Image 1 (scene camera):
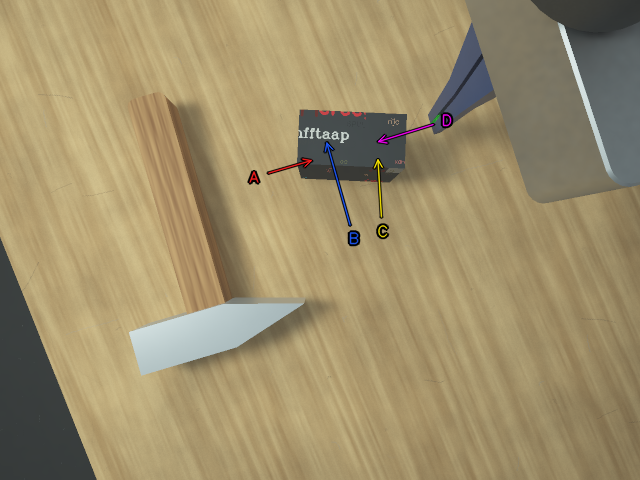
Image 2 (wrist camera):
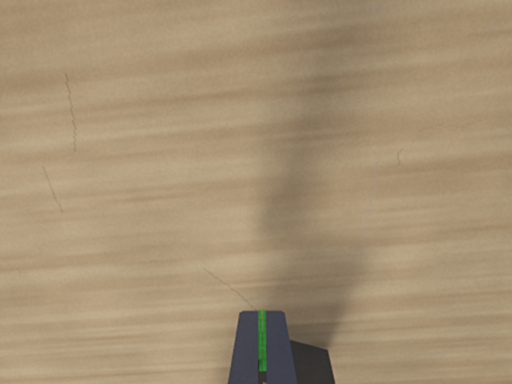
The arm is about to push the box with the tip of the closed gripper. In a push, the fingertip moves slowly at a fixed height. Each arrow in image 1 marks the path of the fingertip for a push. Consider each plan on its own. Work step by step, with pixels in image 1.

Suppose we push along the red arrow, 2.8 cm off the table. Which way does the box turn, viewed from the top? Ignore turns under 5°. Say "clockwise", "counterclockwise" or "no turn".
Center of mass: (348, 149)
Path: (268, 173) to (311, 160)
Looking along the push, its line passes 0.1 cm right of the center of mass.
That leaves almost no lever to turn it.
Answer: no turn

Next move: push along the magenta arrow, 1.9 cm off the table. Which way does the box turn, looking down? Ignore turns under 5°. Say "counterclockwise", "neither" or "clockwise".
Center of mass: (348, 149)
Path: (433, 124) to (378, 141)
Looking along the push, its line passes 0.1 cm right of the center of mass.
That leaves almost no lever to turn it.
Answer: neither
